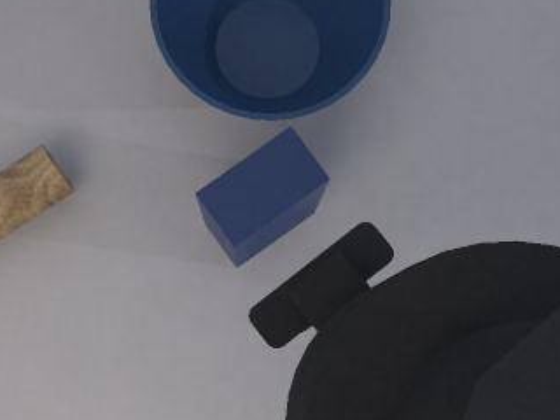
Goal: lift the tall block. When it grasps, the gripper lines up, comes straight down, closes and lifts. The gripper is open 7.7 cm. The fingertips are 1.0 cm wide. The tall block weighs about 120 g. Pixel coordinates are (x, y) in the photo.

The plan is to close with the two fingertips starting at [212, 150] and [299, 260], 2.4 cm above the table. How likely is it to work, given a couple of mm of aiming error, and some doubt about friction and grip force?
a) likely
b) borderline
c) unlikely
a
